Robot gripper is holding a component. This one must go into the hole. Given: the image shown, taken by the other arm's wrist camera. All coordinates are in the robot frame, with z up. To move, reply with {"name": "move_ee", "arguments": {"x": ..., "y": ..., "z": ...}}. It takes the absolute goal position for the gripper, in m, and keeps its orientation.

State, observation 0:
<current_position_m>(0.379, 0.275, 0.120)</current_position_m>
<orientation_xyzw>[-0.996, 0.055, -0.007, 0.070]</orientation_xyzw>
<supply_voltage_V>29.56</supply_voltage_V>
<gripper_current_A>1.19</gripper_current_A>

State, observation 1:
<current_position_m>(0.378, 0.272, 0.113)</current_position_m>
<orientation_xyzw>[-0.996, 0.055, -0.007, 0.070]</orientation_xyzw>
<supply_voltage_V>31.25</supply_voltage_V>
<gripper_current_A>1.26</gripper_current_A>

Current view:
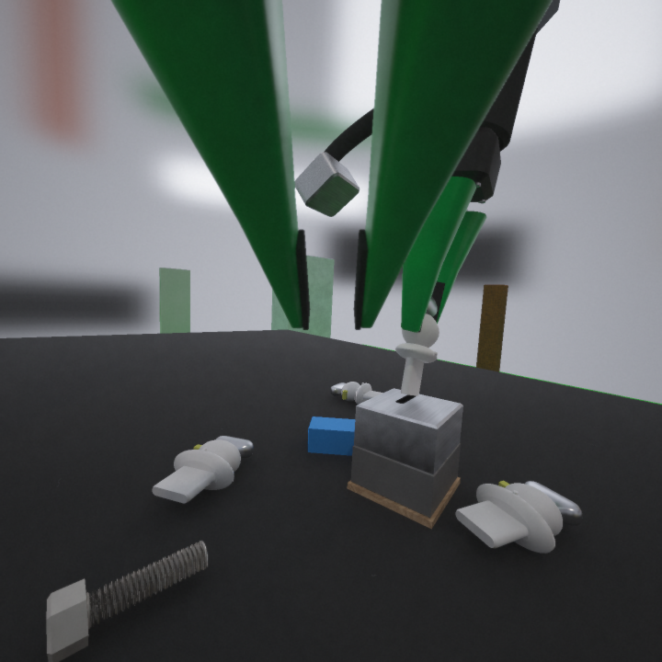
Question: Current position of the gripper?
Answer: (0.378, 0.272, 0.113)
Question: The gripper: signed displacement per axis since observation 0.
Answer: (-0.001, -0.003, -0.007)
